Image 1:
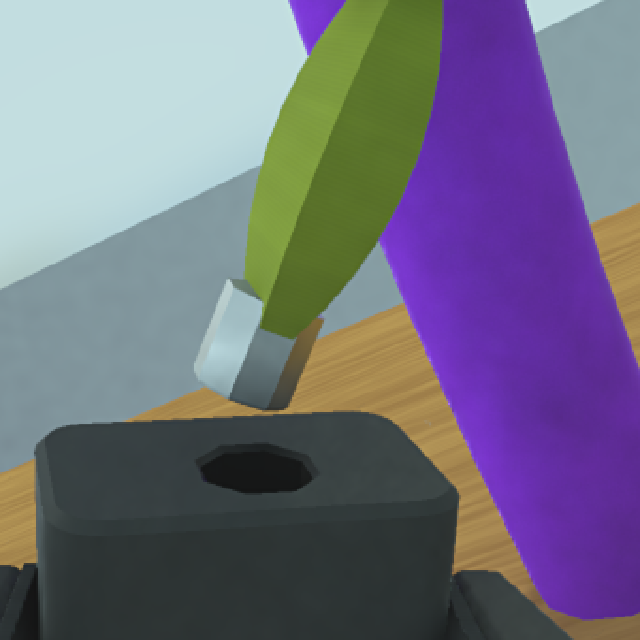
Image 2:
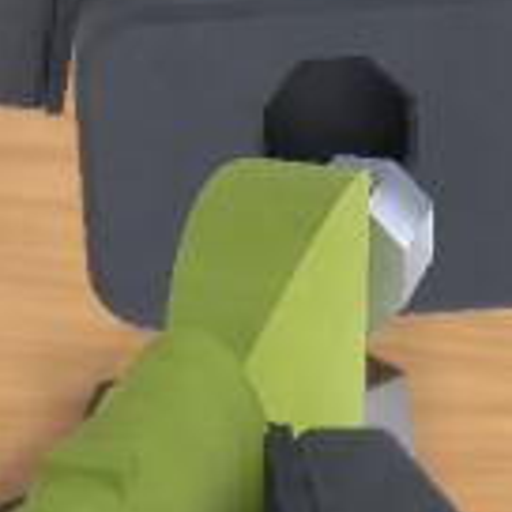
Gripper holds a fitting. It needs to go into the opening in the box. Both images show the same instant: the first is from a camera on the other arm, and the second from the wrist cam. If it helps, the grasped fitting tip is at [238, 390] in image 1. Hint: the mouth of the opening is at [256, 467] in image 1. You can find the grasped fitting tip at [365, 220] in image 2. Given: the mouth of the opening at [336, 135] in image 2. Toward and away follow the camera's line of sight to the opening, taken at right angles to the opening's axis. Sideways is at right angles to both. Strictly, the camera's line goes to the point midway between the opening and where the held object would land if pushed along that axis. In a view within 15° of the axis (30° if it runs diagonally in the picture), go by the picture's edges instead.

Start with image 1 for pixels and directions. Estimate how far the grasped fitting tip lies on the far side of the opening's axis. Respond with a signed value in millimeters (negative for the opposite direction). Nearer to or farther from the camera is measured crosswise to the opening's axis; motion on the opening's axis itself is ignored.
4.9

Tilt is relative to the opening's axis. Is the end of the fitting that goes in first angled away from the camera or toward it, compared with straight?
toward

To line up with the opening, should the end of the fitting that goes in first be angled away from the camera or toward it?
away

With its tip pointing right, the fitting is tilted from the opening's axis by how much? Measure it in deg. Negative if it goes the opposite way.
-19.1

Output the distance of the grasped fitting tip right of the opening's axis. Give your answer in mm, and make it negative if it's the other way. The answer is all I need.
-2.6

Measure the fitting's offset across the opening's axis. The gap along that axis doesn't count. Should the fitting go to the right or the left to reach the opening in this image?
The right
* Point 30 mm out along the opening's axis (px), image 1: [267, 222]
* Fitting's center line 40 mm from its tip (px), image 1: [365, 77]
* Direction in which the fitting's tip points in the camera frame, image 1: [-0.35, 0.91, 0.22]
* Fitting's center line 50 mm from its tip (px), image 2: [202, 467]
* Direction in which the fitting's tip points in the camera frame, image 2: [0.36, -0.24, 0.90]
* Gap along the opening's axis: 7.9 mm
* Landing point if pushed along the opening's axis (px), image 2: [354, 192]
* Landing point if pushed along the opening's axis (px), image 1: [236, 450]
